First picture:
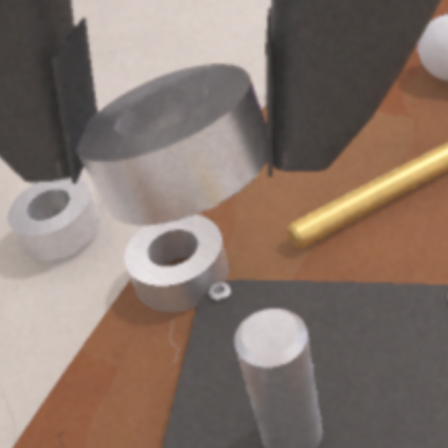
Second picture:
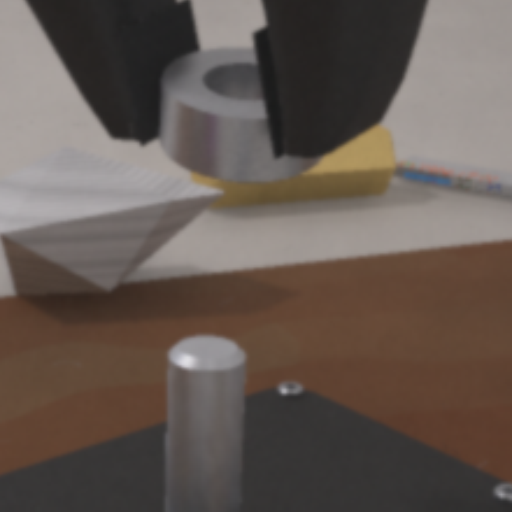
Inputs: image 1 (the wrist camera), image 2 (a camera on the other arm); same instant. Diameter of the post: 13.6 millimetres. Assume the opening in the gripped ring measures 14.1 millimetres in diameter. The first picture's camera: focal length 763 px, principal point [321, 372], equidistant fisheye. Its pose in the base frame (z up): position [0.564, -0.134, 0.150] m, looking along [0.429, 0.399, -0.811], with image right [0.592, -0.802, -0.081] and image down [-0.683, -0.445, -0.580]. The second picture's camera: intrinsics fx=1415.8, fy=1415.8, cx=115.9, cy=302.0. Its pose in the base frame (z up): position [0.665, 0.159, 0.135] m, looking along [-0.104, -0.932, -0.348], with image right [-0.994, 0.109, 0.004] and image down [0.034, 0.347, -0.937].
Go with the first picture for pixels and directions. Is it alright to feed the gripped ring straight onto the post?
No. Swing the gripped ring's upper end 7.9° right and 10.4° to the near side, pivoting on its lower end. Move the gripped ring 7 mm right and 3 mm to the near side. Then guide it straight on.
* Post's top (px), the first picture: [269, 331]
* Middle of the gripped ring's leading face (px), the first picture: [187, 171]
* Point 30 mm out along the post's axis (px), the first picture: [243, 210]
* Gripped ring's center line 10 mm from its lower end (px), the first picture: [163, 114]
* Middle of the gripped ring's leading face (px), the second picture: [242, 144]
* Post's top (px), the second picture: [207, 347]
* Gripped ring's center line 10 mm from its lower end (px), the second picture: [246, 87]
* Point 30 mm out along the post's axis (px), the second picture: [212, 181]
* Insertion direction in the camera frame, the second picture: [0.00, 0.94, 0.35]
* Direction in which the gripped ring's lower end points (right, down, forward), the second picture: [-0.02, 0.83, 0.55]
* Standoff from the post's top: 38 mm
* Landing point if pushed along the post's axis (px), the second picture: [234, 360]
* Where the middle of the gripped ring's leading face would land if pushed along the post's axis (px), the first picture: [230, 330]
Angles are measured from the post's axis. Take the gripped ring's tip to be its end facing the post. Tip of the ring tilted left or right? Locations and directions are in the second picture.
Left
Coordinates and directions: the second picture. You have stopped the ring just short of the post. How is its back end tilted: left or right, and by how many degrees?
Right, 2.0°
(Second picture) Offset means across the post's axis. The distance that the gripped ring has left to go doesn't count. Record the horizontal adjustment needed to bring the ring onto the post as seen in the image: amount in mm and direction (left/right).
5 mm left
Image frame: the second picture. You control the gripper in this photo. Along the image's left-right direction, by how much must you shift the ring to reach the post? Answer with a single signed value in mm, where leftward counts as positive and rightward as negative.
+5 mm
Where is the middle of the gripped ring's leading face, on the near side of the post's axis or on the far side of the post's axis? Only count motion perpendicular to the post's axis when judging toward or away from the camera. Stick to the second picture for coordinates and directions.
Near side
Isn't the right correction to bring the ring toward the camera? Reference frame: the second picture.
No
